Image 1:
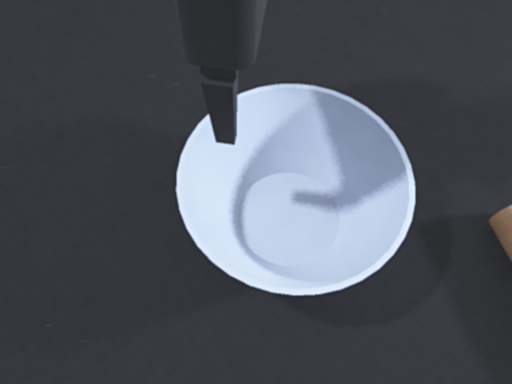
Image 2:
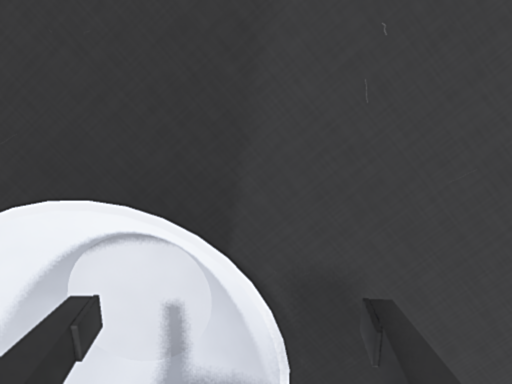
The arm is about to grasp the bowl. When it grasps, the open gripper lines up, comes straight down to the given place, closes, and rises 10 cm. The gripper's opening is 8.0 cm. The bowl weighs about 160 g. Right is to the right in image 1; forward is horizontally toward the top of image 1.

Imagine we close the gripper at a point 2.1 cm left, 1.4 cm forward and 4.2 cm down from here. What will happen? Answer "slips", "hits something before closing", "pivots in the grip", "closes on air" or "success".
hits something before closing
